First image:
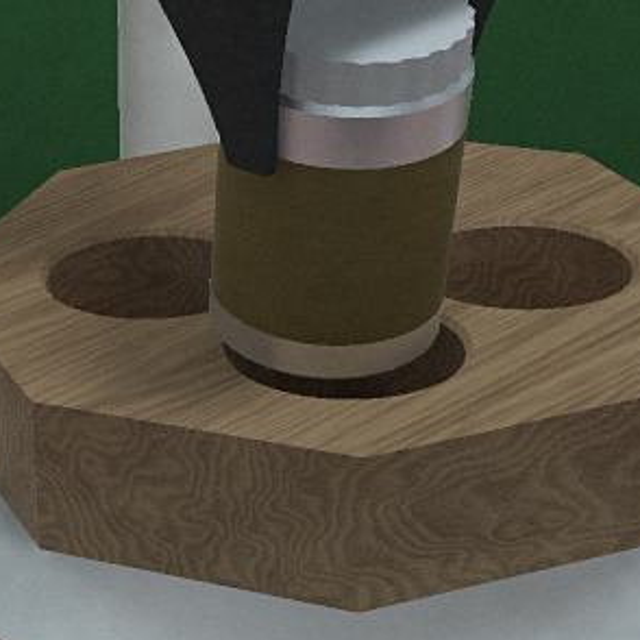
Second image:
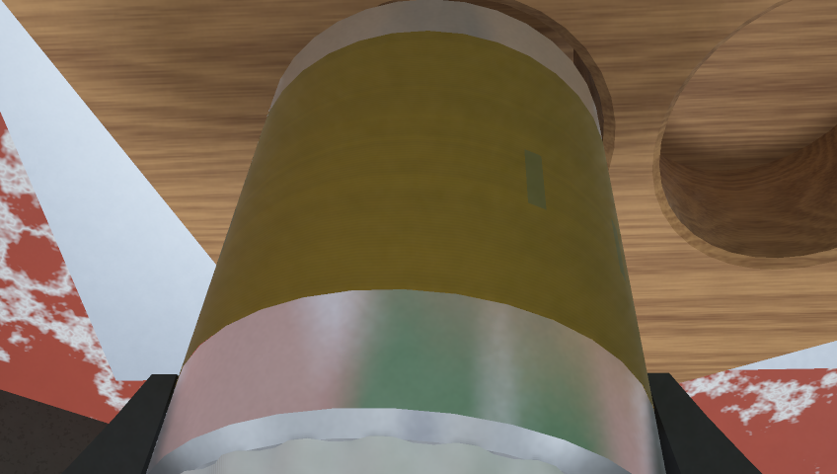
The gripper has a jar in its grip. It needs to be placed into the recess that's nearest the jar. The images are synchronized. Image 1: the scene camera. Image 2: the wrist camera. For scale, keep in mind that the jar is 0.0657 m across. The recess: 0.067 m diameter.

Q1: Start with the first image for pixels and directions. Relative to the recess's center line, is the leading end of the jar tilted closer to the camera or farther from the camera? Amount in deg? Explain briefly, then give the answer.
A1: Leading end at (323, 319)
50 mm back along its center line: (338, 163)
If it were straight, that would be at (326, 153)
The difference has a component of 8.5 px closer to the camera
At about 1.31 px/mm, that's 8.5 / 1.31 = 6.5 mm
Its tail end leans asin(6.5 / 50) = 7° that way, so its leading end points farther from the camera
Answer: farther, 7°
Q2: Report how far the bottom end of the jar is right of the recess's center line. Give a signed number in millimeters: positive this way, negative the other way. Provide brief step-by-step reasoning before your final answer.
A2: Leading end at (323, 319), recess at (347, 344)
Gap along the axis ≈ 7.0 mm
Pushed straight in, it lands at (322, 341)
Its miss has a component of 24.7 px left
Scale that way ≈ 3.51 px/mm
Offset = 24.7 / 3.51 = 7.0 mm
Answer: -7.0
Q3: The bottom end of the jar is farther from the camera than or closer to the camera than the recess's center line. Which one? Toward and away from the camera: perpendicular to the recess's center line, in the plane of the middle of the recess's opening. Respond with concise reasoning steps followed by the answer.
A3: The first image: leading end at (323, 319), recess at (347, 344)
The second image: leading end at (432, 144), recess at (448, 153)
Let g be the gap along the axis, d the offset away from the first image's camera, and s the offset to the right in the first image
s ≈ -7.0 mm
In the first image it looks 7.0 mm out along the axis: 0.9 g + 0.43 d = 7.0
In the second image it looks -1.9 mm out along the axis: 0.52 g - 0.54 d + 0.66 s = -1.9
Solving: g = 7.0 mm, d = 1.7 mm
Answer: farther
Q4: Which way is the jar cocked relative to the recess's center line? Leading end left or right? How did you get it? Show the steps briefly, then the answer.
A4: Leading end at (323, 319)
50 mm back along its center line: (338, 163)
If it were straight, that would be at (326, 153)
The difference has a component of 11.8 px right
At about 3.69 px/mm, that's 11.8 / 3.69 = 3.2 mm
Its tail end leans asin(3.2 / 50) = 4° that way, so its leading end points left
Answer: left
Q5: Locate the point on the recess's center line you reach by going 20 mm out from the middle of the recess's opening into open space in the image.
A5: (349, 280)
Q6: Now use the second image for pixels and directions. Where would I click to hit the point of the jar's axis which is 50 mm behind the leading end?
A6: (418, 346)
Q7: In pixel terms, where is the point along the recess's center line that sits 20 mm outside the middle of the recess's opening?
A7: (451, 206)
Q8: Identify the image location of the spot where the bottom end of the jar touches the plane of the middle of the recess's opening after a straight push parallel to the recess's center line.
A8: (432, 127)
